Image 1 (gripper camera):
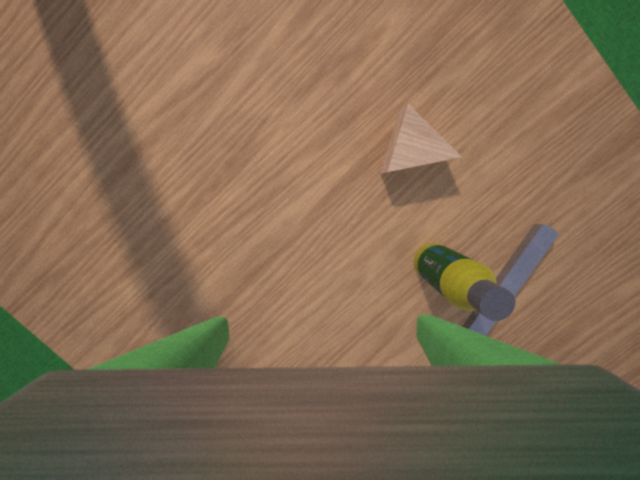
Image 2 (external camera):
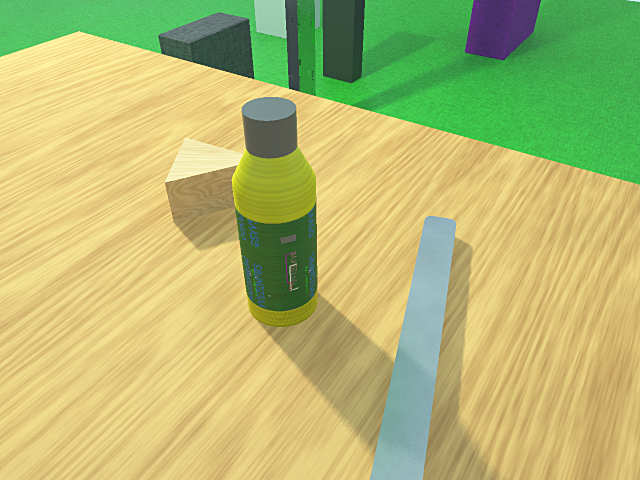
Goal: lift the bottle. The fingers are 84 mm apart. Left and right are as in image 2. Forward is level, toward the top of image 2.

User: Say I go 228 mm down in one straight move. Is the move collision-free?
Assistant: Yes
